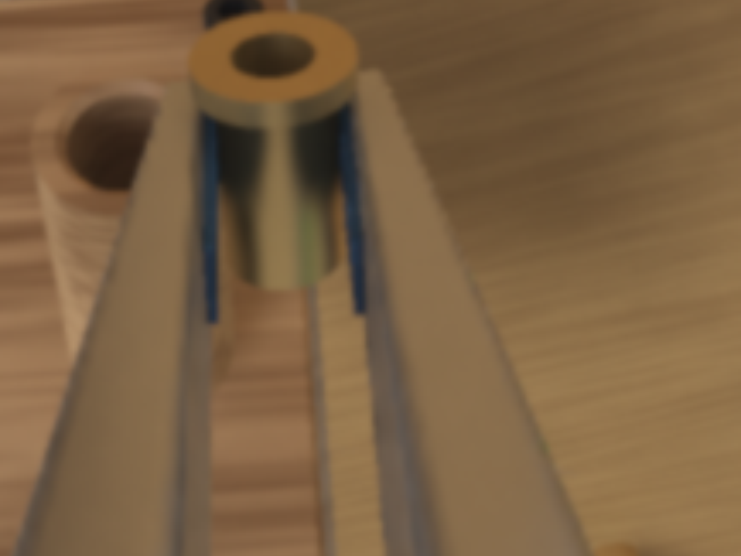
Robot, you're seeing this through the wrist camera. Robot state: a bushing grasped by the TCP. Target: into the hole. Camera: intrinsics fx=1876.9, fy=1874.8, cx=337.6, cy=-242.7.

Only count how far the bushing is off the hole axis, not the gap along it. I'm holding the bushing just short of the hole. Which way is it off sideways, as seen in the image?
Right.
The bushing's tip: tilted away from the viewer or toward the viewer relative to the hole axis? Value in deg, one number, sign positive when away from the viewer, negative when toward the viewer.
-19.6
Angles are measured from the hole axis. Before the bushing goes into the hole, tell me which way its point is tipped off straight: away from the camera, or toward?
Toward
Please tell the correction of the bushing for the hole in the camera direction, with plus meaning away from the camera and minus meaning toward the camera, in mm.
+12.7 mm
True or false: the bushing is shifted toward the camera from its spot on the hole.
True
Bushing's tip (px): [284, 251]
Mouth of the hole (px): [125, 135]
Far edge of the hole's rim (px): [122, 87]
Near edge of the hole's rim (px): [128, 185]
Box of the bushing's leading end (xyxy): [225, 214, 344, 290]
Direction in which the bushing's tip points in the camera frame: [0.04, 0.92, 0.39]
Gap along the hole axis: 1.6 mm
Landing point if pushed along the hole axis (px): [285, 263]
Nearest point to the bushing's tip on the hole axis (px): [123, 122]
